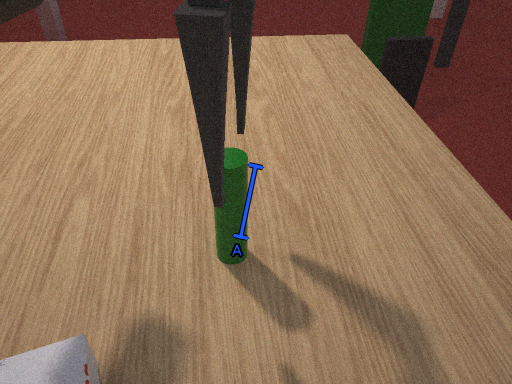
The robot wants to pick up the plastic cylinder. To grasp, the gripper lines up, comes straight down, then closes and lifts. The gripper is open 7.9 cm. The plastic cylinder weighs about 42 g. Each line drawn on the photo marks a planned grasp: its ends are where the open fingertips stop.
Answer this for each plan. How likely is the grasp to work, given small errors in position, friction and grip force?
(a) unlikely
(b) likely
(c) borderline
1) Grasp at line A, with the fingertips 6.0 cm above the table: a
